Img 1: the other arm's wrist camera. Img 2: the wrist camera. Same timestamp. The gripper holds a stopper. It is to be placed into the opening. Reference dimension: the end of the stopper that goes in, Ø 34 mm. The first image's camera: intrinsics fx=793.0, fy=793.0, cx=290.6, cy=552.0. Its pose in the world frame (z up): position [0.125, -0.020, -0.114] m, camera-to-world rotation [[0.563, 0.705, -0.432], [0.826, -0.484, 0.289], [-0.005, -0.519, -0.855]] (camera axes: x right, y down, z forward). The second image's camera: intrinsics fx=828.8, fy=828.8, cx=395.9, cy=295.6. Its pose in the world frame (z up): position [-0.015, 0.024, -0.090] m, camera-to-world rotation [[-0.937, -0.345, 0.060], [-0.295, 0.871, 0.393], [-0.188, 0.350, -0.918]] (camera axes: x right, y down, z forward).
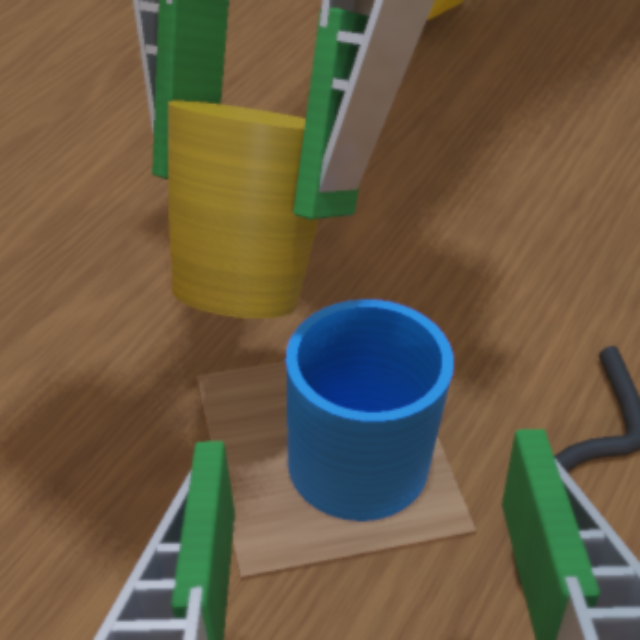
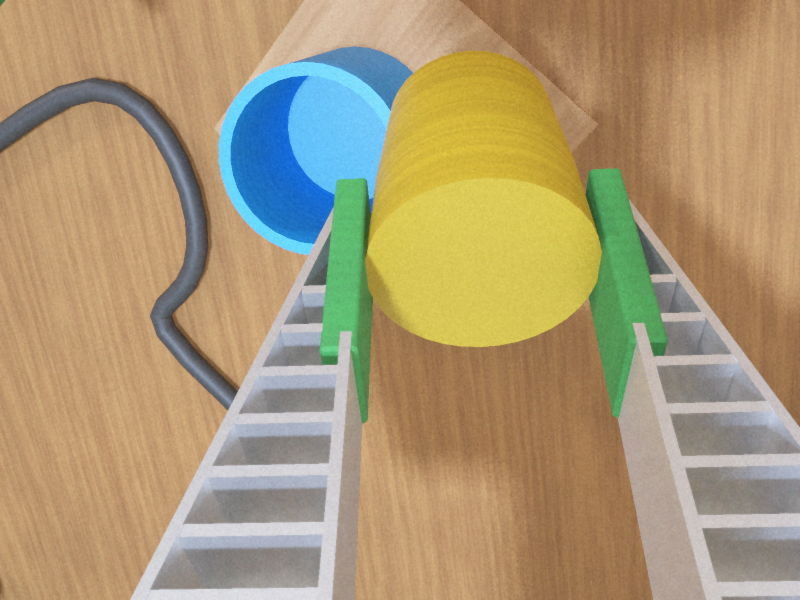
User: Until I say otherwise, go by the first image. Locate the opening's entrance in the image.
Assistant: (369, 357)
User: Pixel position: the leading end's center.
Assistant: (234, 298)
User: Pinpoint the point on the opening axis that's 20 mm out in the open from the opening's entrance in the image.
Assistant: (376, 289)
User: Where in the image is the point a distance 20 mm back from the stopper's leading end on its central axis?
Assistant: (243, 209)
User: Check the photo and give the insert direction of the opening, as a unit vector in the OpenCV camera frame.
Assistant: [0.01, 0.52, 0.85]
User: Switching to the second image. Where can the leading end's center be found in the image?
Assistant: (469, 123)
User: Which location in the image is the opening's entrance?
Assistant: (310, 162)
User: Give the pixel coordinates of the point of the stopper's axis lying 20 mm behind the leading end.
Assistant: (475, 192)
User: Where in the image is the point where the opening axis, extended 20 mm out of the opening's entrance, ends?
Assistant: (279, 185)
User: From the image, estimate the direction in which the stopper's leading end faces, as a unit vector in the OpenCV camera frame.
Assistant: [0.01, -0.72, 0.69]
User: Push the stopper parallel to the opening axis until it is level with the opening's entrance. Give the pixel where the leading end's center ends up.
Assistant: (473, 117)
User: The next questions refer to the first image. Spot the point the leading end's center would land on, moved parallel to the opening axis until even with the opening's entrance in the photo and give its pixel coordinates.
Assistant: (236, 320)
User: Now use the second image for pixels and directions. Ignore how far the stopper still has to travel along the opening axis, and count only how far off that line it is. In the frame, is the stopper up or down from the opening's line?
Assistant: It's up from the line in the frame.
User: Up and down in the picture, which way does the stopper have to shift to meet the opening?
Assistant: Down
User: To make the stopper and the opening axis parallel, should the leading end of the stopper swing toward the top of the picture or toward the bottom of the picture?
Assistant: down
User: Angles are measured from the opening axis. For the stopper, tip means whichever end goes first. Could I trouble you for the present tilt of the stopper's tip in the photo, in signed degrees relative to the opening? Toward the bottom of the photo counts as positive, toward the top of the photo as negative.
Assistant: -26°
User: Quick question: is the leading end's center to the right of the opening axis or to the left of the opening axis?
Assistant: right
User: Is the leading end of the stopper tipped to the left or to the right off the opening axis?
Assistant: left
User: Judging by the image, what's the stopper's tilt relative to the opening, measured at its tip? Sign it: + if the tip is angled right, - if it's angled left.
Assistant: -9°
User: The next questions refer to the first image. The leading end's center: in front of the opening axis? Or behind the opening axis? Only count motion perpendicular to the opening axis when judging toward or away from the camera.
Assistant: behind
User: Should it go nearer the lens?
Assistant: Yes
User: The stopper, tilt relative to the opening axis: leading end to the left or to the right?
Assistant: left
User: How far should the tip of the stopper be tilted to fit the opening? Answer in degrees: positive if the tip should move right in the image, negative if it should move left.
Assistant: +8°
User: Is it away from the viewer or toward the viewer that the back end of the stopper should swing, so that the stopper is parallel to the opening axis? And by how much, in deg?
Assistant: 26 deg toward
